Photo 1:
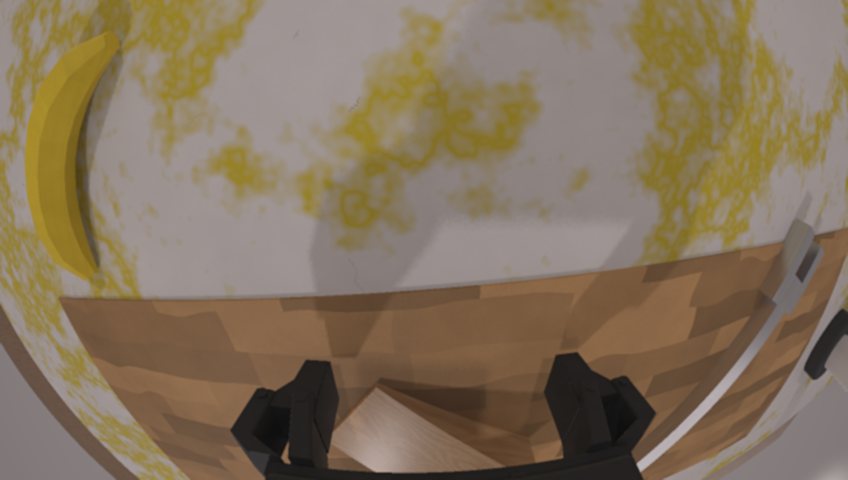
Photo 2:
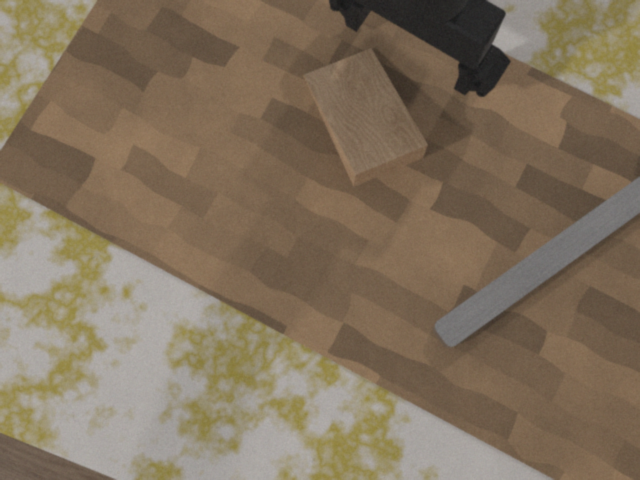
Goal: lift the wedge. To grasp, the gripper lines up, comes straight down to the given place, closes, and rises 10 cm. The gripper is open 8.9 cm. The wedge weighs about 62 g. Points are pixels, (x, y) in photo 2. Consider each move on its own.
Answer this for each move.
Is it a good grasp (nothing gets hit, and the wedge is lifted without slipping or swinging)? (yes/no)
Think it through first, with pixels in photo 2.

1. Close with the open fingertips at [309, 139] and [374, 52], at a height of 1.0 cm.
Way in: clear.
The fingers overlap it by 0.9 cm from their tips.
They meet a corner or a slope.
That's too steep for friction to hold.
Answer: no

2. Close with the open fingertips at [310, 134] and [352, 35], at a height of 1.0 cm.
Way in: clear.
The fingers overlap it by 0.8 cm from their tips.
They meet a corner or a slope.
That's too steep for friction to hold.
Answer: no
